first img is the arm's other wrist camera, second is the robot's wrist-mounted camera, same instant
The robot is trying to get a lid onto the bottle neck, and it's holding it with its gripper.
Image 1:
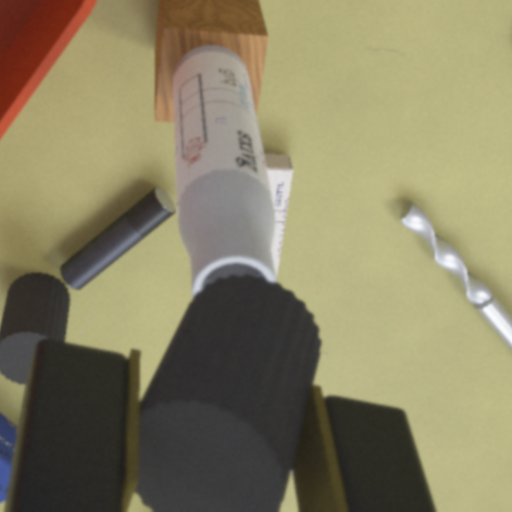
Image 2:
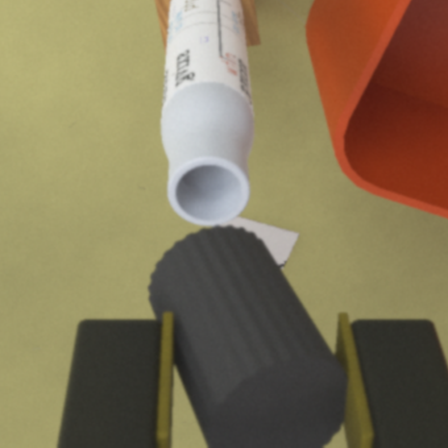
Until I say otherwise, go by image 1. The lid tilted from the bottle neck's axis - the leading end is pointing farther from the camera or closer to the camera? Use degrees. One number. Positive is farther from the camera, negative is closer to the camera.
7
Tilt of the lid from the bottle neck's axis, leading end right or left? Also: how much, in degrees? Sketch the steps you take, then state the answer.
Leading end at [251, 335]
30 mm back along its center line: [202, 466]
If it were straight, that would be at [272, 489]
The difference has a component of 66.2 px left
At about 7.73 px/mm, that's 66.2 / 7.73 = 8.6 mm
Its tail end leans asin(8.6 / 30) = 17° that way, so its leading end points right
Answer: right, 17 degrees
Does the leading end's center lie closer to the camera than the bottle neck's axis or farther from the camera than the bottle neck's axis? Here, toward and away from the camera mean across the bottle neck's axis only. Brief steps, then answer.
Image 1: leading end at [251, 335], bottle neck at [235, 291]
Image 2: leading end at [210, 278], bottle neck at [208, 193]
Let g be the gap along the axis, d the offset away from image 1's camera, and s the offset to the right in image 1
s ≈ 1.9 mm
In image 1 it looks 6.9 mm out along the axis: 0.61 g + 0.79 d - 0.01 s = 6.9
In image 2 it looks 14.3 mm out along the axis: 0.57 g - 0.77 d + 0.3 s = 14.3
Solving: g = 17.6 mm, d = -4.8 mm
Answer: closer
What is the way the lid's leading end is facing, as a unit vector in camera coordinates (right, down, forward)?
[0.30, -0.34, 0.89]
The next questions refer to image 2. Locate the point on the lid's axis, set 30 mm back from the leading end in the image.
[279, 413]
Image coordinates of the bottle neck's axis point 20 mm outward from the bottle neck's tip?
[210, 263]
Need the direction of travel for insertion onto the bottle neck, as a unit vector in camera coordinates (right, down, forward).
[0.00, -0.44, 0.90]
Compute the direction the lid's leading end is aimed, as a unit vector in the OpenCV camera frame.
[-0.31, -0.42, 0.85]
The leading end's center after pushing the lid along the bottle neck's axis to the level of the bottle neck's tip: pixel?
[209, 216]
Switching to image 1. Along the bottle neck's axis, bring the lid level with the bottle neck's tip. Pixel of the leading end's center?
[242, 267]
